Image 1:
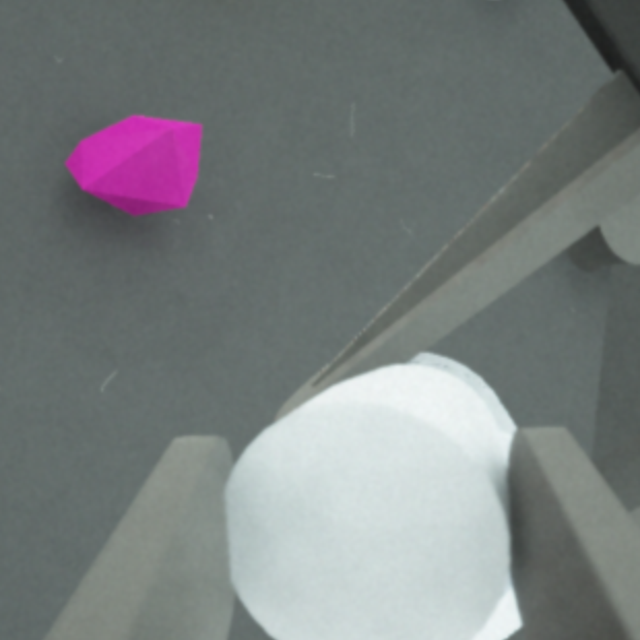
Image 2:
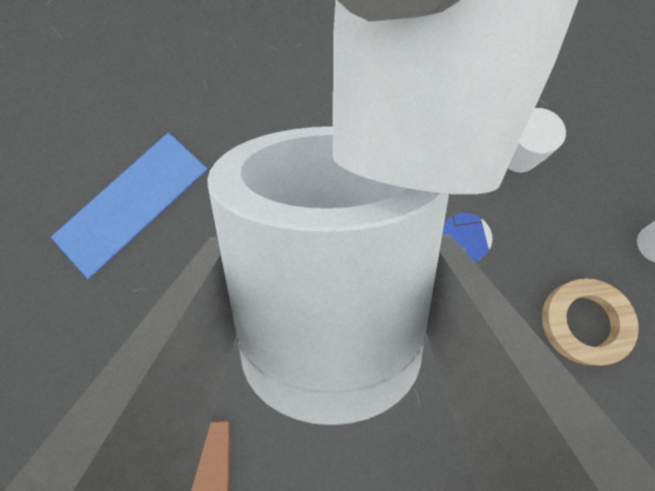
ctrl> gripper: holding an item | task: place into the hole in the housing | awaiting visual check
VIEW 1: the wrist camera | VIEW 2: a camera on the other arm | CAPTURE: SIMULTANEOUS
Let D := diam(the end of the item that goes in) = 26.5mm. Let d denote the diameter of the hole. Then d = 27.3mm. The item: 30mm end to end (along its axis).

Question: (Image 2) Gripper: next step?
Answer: Tilt the item's back end 7° left and 11° closer to the camera, pivoting on its leading end. Shift the item 12.5 mm left and 5.8 mm farther from the camera. Then guide it straight in.
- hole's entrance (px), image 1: (424, 543)
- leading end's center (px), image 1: (411, 452)
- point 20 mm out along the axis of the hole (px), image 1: (436, 615)
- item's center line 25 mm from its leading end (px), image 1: (369, 526)
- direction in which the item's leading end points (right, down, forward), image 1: [0.23, -0.29, 0.93]
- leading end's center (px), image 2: (414, 167)
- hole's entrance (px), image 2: (328, 165)
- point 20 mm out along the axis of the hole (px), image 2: (326, 21)
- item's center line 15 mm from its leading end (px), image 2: (439, 49)
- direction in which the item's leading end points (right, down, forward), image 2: [-0.12, 0.90, 0.41]
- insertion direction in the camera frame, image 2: [0.02, 0.83, 0.56]
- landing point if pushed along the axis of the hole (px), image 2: (412, 184)
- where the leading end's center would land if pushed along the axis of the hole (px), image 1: (410, 446)
